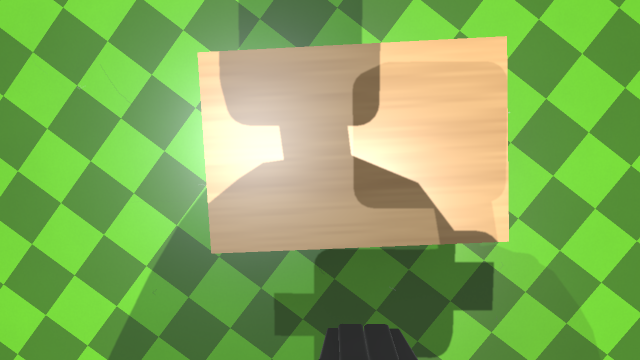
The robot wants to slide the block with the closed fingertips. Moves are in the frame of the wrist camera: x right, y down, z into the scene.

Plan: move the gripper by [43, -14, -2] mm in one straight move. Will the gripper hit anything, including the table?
No.

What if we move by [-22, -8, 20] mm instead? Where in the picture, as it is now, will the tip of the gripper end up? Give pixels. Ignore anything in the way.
[294, 309]

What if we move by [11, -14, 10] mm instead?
[395, 297]

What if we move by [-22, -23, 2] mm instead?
[291, 275]
